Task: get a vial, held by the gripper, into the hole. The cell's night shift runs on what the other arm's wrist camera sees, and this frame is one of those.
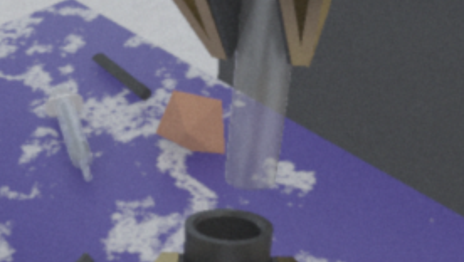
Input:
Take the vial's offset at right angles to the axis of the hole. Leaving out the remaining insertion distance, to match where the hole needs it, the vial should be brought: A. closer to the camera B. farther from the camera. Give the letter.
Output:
A

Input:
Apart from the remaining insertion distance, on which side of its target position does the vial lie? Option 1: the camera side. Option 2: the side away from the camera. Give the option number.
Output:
2

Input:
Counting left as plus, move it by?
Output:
4.3 mm

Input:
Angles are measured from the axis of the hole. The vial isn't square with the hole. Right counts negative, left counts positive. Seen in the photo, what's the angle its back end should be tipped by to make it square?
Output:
2°

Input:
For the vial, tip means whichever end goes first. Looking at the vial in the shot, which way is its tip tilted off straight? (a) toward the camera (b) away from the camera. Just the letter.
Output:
b
